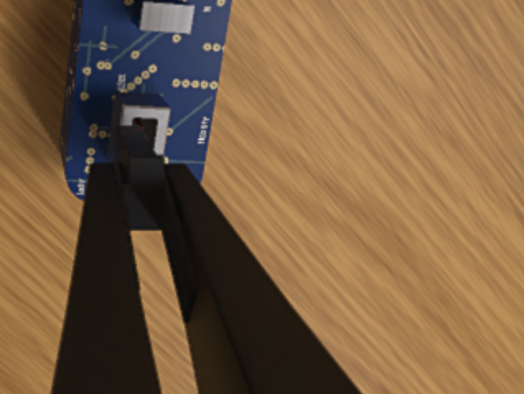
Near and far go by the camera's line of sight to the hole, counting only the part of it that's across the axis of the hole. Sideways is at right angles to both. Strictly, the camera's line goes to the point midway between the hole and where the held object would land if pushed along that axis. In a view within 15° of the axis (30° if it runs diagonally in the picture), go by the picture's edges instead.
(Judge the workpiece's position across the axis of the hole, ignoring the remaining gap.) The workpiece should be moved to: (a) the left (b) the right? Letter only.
b
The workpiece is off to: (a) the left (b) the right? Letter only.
a
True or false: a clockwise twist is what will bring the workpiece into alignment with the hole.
True
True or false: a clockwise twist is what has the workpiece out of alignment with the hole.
False
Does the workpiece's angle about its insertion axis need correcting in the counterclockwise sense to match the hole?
No.
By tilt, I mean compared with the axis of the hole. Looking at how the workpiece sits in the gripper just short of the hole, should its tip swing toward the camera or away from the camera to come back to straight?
Its tip should swing 5.4° toward the camera.
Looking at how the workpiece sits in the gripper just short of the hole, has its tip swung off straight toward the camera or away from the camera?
Its tip has swung 5.4° away from the camera.
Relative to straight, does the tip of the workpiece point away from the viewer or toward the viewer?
away
